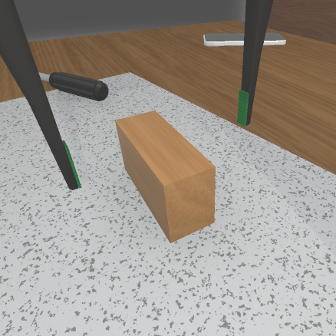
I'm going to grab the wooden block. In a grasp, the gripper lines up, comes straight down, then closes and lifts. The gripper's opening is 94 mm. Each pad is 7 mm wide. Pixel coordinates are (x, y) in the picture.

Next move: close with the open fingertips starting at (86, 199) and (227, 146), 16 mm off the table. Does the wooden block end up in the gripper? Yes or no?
Yes
